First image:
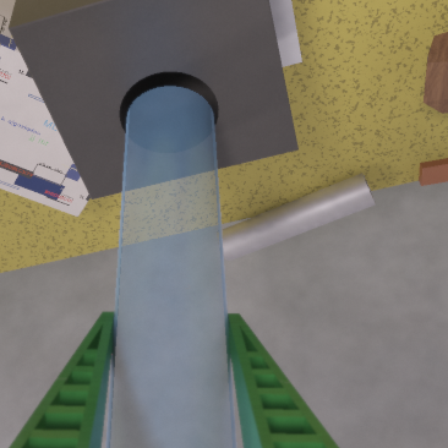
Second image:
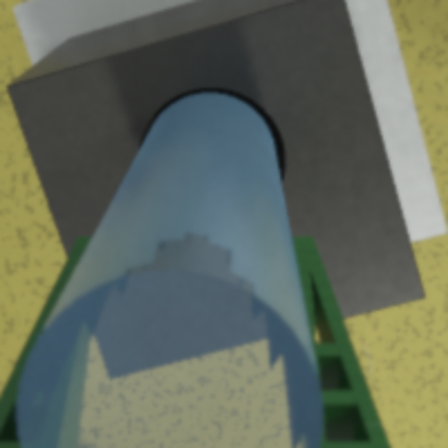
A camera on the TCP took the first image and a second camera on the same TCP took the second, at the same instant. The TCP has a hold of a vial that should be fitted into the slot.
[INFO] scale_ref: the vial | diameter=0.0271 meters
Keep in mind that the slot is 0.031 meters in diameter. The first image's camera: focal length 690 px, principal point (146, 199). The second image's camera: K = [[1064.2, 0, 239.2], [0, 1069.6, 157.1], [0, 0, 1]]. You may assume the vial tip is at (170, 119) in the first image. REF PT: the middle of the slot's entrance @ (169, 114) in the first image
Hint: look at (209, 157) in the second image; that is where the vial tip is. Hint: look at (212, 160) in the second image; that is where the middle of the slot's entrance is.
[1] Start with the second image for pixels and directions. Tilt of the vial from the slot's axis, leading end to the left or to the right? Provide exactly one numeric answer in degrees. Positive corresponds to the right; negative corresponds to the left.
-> -1
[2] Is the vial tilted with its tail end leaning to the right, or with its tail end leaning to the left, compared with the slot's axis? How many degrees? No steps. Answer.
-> right, 1 deg
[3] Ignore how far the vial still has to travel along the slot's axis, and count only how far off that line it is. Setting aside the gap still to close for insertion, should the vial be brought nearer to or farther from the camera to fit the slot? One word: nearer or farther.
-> farther
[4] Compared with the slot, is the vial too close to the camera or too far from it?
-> Too close
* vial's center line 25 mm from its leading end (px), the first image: (170, 175)
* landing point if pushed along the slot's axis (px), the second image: (210, 156)
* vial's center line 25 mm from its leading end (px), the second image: (206, 182)
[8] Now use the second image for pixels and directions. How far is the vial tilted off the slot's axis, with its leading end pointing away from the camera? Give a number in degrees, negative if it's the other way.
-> 5
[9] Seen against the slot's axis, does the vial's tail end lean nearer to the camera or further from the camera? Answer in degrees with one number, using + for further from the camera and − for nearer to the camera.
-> -5
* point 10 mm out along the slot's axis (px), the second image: (208, 173)
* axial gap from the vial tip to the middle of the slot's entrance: 1.2 mm
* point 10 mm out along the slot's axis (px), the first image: (170, 133)
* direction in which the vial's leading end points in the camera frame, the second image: [0.00, -0.18, 0.98]
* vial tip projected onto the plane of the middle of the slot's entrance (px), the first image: (170, 116)
